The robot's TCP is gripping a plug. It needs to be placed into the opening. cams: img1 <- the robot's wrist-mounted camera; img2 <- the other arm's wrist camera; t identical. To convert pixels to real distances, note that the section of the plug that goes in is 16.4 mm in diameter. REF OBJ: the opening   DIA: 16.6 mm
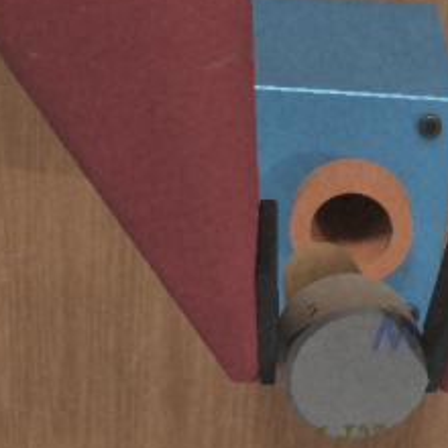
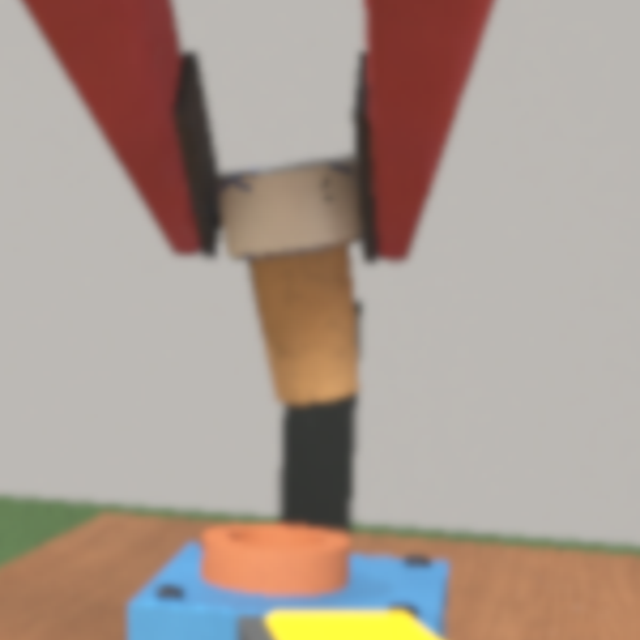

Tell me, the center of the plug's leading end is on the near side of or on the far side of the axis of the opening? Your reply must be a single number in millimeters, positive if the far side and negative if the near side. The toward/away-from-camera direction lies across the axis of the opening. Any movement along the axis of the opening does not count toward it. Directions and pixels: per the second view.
-3.1
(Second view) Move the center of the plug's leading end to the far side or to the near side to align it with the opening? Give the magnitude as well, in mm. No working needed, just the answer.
Far side, 3.1 mm
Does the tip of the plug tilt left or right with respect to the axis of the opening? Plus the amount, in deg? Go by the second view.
Right, 10.1°
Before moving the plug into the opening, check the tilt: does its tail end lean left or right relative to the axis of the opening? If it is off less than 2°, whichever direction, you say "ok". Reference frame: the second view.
Left
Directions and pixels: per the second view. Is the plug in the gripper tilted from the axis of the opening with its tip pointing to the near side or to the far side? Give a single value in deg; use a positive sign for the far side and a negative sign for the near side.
3.9
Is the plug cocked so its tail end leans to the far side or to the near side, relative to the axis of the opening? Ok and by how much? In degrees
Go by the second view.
Near side, 3.9°
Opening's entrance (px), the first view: [351, 231]
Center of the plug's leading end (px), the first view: [319, 277]
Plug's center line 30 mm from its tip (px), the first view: [349, 352]
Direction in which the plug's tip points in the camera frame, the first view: [-0.19, -0.52, 0.84]
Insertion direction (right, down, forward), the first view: [-0.01, -0.59, 0.81]
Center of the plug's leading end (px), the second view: [317, 394]
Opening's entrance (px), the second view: [276, 537]
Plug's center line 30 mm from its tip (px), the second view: [292, 213]
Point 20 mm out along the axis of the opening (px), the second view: [280, 420]
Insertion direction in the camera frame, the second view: [-0.02, 0.99, 0.12]
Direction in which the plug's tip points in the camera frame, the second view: [0.16, 0.97, 0.16]
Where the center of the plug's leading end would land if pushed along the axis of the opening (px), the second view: [311, 542]
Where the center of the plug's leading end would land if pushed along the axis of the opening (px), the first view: [321, 218]
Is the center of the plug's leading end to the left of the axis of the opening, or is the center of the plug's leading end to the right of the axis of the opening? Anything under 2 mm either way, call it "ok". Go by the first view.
Left
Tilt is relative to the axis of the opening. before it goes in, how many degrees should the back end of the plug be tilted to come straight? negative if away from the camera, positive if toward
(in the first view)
-4.5°
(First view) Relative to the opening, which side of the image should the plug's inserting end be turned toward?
Right
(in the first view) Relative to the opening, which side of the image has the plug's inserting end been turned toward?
Left
